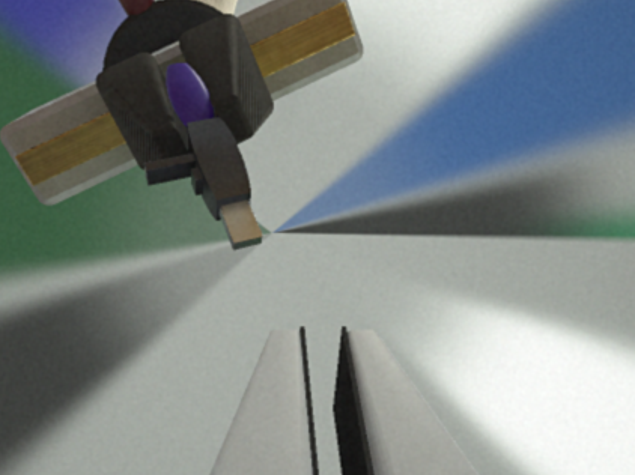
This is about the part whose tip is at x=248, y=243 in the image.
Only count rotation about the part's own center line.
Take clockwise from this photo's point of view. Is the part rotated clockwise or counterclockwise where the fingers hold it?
clockwise

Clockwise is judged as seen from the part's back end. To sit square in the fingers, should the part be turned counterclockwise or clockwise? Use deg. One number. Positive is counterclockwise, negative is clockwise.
-18.3

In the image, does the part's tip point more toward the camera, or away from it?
toward

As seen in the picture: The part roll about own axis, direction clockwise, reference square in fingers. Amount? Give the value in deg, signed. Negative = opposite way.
18.3
